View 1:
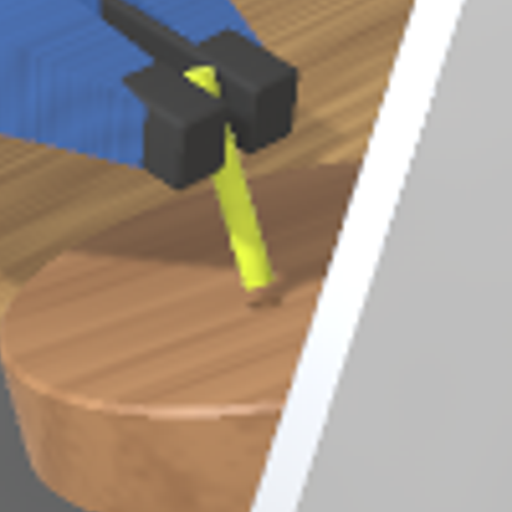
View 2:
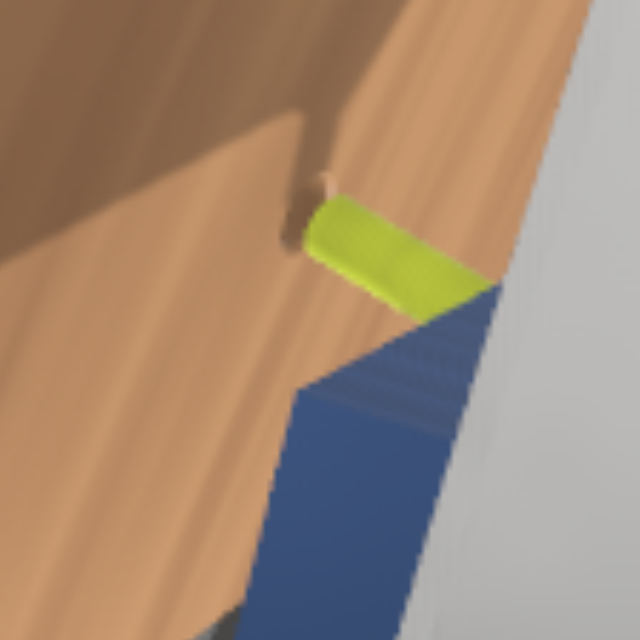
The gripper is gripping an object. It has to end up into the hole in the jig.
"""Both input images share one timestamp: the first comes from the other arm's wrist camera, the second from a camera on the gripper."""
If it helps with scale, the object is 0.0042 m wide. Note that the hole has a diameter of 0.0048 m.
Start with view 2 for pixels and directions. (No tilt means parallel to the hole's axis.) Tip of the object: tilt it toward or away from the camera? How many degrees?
Toward, 9°
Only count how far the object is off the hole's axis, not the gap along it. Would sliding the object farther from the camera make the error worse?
No
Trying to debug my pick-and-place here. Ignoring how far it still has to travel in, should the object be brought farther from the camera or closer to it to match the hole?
Farther
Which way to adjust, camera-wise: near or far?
Far.
